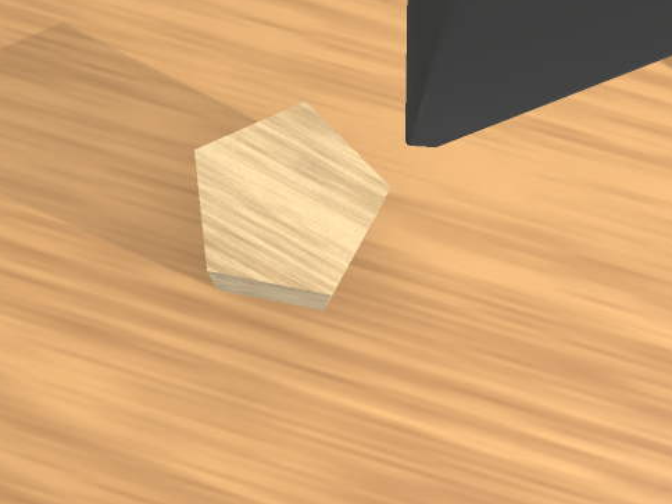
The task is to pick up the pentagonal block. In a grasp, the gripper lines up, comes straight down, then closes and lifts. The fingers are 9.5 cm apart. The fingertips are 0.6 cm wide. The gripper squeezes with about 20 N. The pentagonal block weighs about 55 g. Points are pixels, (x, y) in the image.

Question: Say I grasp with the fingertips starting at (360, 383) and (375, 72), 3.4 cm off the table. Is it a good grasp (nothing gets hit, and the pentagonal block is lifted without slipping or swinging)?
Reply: No
